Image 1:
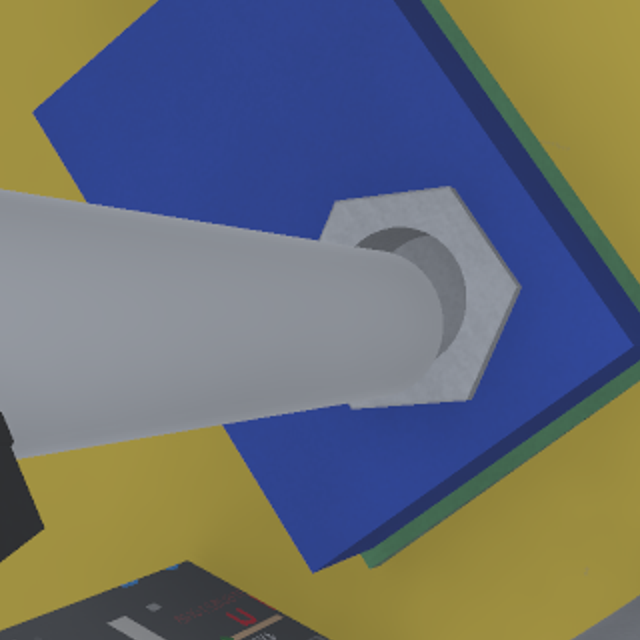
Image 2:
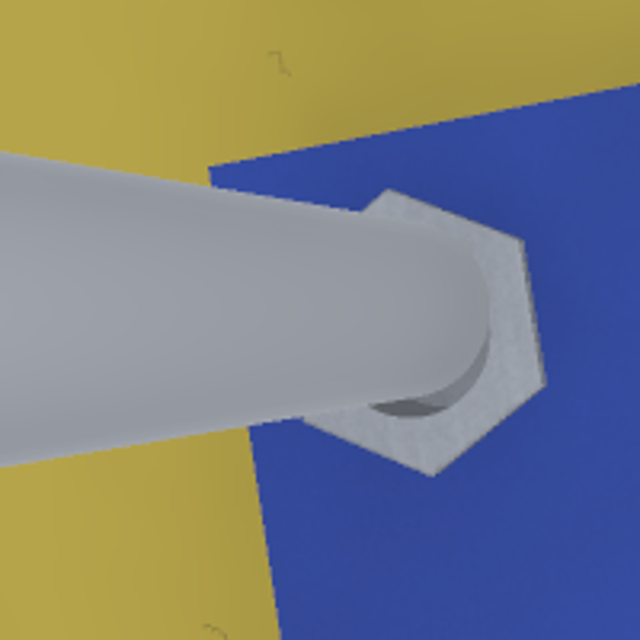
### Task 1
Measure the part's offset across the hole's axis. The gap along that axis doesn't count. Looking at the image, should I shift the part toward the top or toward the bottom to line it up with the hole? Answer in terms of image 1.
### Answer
Shift it toward the top of the image.
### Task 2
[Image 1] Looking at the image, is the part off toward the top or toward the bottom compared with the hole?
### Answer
It's off toward the bottom of the image.
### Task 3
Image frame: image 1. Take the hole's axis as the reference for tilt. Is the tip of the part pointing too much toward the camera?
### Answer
No
